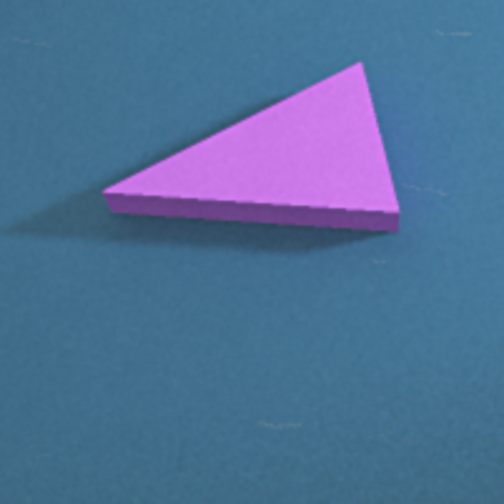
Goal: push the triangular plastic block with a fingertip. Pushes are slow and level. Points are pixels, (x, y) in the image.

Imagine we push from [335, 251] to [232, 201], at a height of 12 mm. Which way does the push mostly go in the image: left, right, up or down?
left

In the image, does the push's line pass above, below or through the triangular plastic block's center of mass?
Below it

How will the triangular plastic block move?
It slides, and turns clockwise by about 10° (seen from above).
